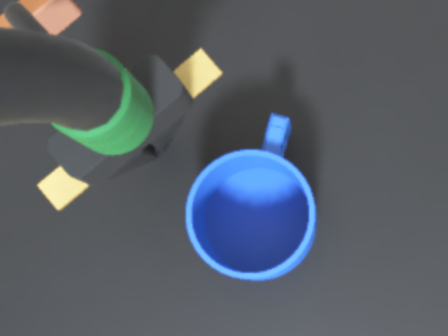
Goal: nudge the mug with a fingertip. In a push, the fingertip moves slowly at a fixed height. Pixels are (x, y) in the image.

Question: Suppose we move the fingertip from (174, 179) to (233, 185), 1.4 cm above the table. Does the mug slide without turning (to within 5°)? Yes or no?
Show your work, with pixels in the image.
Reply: In the image, it goes mostly right.
The center of mass is at (257, 210).
The push's line passes above the center of mass.
Pushing right, above the center of mass, turns it clockwise.
Answer: No
